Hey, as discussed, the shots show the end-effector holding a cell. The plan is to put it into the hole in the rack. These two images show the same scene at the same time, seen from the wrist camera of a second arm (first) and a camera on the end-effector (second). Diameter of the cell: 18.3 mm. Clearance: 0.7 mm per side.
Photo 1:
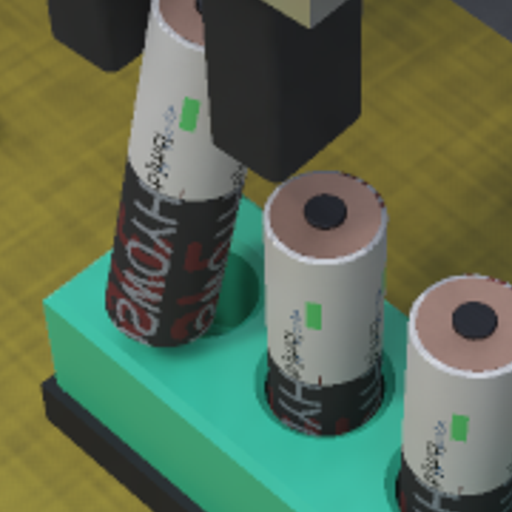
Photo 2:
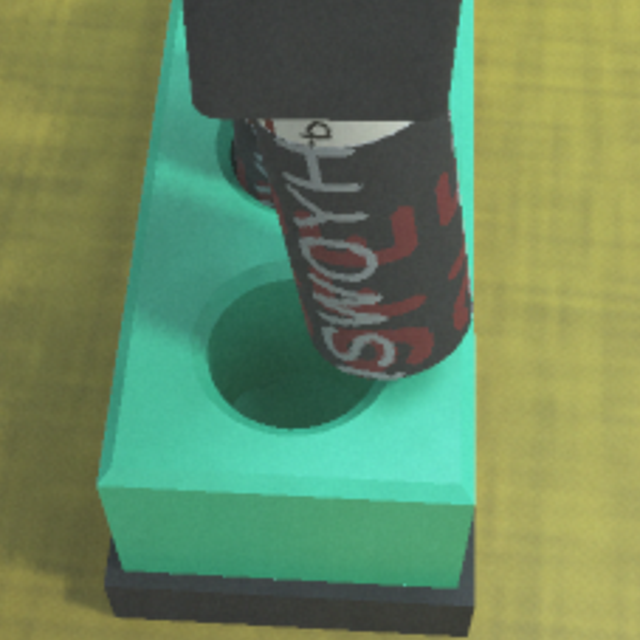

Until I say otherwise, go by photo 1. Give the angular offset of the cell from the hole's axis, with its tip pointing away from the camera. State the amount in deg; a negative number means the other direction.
-1
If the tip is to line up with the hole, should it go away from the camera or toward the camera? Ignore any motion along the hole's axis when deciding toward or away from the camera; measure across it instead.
Away
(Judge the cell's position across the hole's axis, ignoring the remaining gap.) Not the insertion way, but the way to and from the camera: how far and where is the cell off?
7.8 mm too close to the camera
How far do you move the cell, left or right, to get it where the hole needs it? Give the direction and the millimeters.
7.2 mm right
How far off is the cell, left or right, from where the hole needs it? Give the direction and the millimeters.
7.2 mm left
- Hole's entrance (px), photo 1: (201, 284)
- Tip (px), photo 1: (159, 305)
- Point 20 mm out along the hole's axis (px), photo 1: (195, 206)
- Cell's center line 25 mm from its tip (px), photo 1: (179, 202)
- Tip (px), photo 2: (389, 313)
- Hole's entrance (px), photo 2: (293, 344)
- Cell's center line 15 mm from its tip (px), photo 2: (372, 222)
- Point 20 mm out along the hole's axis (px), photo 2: (289, 242)
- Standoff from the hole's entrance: 5.1 mm
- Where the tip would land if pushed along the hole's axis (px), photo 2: (388, 337)
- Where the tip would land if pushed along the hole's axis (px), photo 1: (161, 324)
